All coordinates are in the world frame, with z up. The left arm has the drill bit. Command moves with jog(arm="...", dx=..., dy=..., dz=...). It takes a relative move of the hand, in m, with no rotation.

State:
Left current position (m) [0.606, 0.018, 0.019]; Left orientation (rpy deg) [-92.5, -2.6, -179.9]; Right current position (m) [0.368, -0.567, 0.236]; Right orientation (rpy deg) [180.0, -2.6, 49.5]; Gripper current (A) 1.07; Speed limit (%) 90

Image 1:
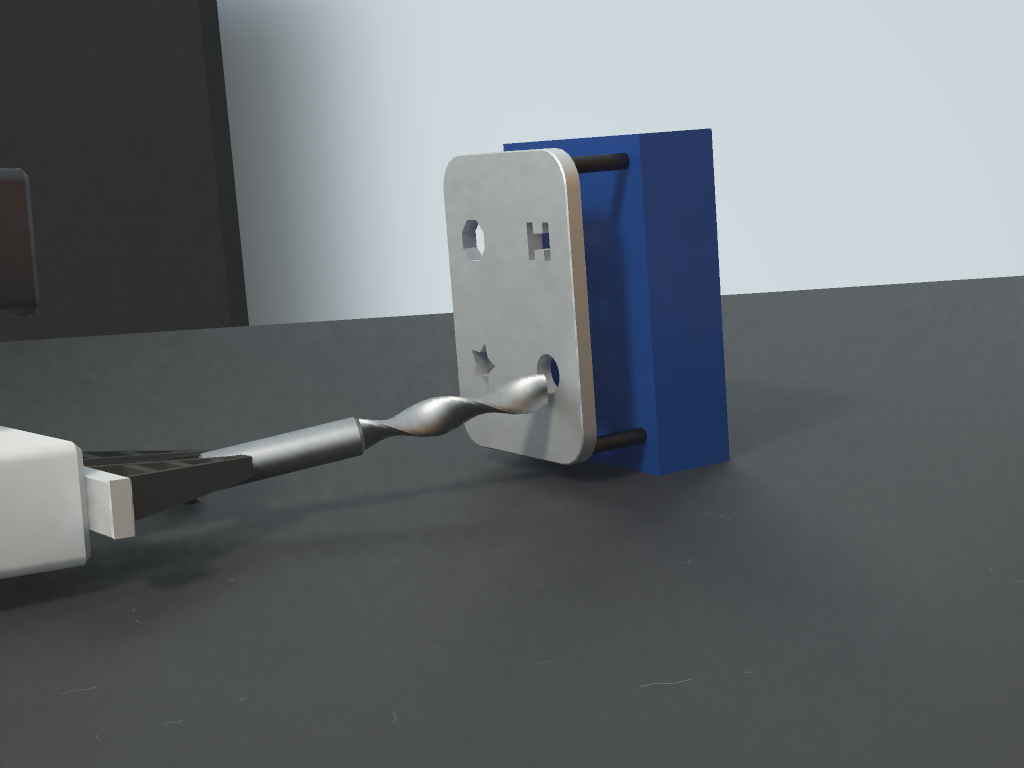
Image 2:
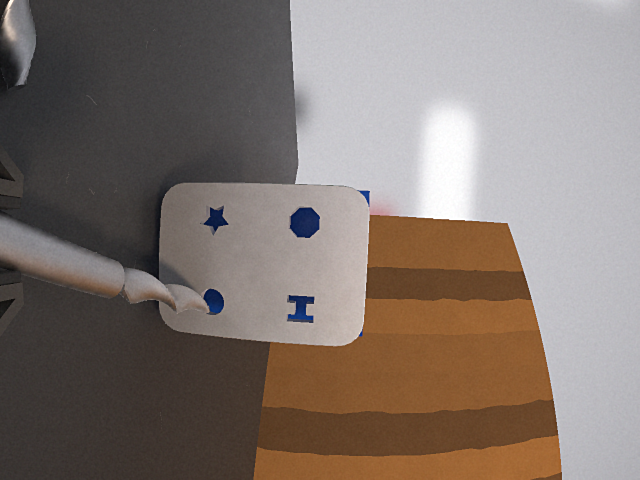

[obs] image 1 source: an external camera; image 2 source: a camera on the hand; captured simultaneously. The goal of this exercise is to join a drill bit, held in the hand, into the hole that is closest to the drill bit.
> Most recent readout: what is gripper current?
1.07 A
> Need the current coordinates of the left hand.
[0.606, 0.018, 0.019]
